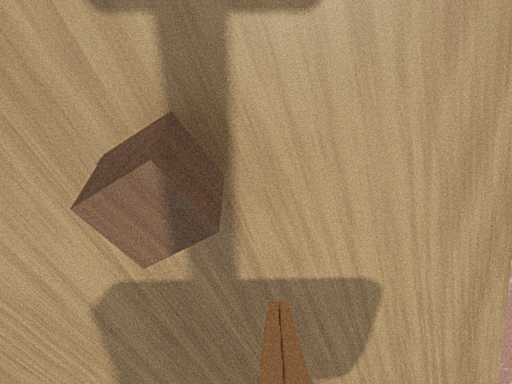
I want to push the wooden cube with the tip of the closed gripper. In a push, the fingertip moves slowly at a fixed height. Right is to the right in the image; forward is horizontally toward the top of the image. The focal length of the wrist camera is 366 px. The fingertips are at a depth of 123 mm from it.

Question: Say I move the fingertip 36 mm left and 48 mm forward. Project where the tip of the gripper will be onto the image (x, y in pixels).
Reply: (144, 192)

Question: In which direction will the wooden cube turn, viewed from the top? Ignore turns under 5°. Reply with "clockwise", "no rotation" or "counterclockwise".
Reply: clockwise

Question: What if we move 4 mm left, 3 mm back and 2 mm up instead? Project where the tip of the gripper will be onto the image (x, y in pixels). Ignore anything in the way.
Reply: (265, 314)

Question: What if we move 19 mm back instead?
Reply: (275, 335)
